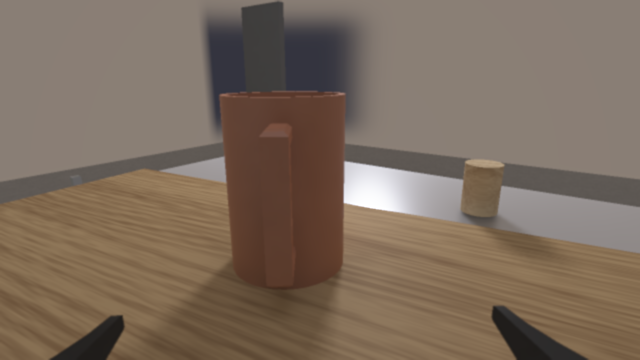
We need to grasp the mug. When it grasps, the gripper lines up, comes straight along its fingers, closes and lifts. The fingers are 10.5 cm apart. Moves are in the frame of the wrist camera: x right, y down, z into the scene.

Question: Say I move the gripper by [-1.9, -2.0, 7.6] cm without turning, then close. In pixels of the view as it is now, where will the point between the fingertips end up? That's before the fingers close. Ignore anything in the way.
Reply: [277, 218]

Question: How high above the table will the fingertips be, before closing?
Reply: 4.3 cm

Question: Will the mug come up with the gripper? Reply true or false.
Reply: true
